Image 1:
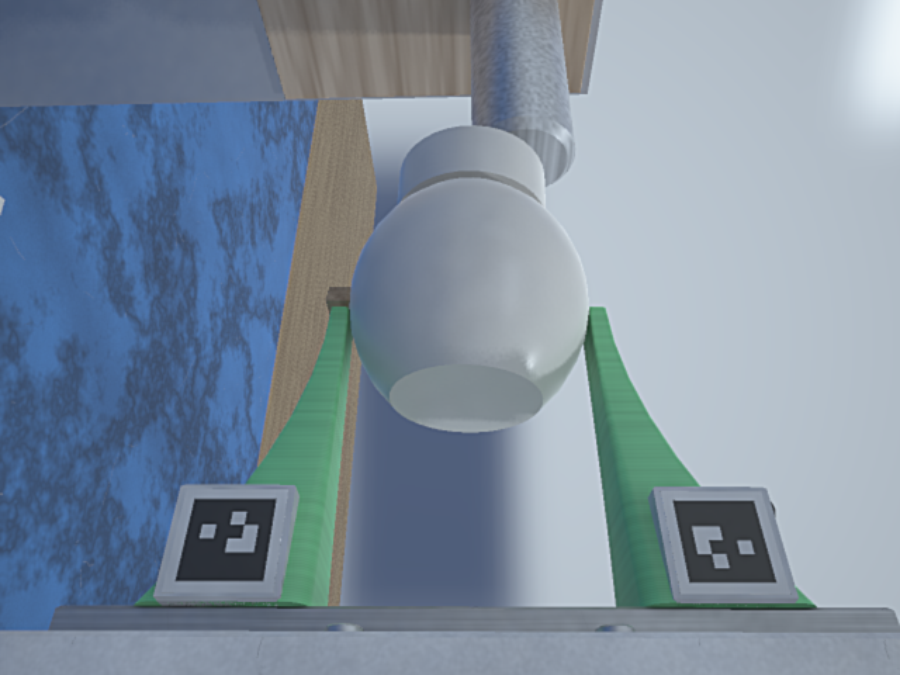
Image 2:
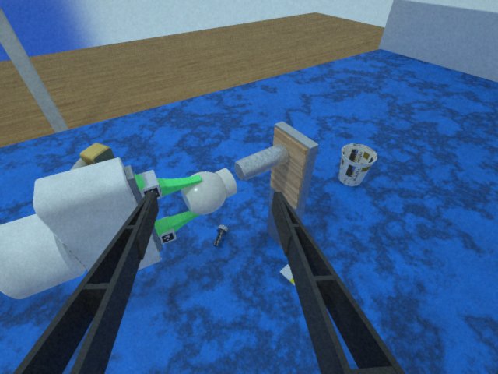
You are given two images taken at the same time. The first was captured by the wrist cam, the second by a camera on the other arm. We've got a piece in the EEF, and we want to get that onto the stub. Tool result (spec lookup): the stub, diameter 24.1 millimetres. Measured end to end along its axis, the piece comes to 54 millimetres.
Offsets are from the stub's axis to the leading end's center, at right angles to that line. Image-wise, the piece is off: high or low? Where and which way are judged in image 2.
Low

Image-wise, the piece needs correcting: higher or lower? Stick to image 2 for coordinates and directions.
Higher

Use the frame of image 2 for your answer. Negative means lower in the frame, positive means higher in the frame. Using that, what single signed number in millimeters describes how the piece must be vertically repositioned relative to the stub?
+5.5 mm

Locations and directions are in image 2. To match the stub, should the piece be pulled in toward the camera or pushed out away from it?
Pulled in

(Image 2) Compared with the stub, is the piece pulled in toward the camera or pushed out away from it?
Pushed out

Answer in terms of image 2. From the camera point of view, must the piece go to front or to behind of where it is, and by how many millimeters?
To front, 11.6 mm
